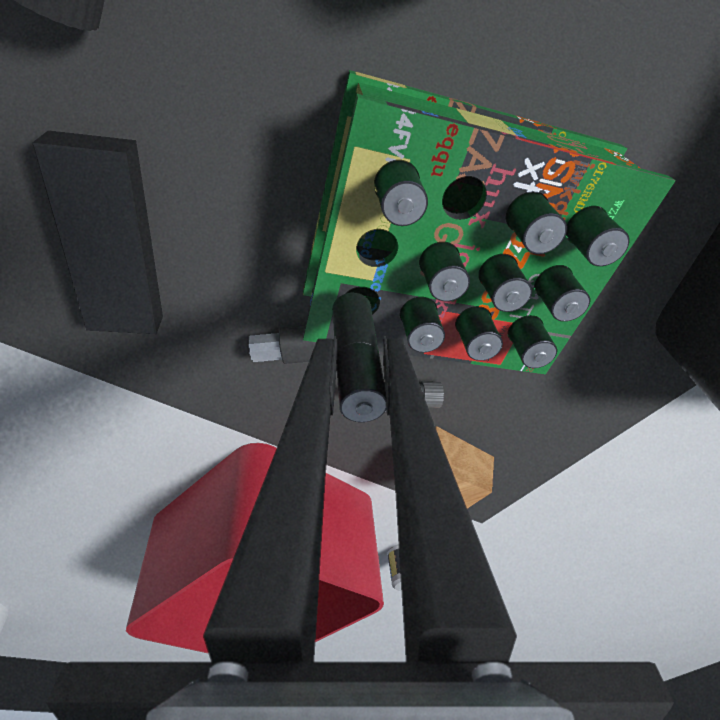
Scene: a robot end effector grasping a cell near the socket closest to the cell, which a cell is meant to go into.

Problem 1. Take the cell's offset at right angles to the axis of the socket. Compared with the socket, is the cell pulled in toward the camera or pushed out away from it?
Pulled in
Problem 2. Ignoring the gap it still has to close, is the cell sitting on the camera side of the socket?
Yes
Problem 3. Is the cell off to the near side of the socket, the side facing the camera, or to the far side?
near
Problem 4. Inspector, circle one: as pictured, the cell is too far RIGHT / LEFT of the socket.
Left
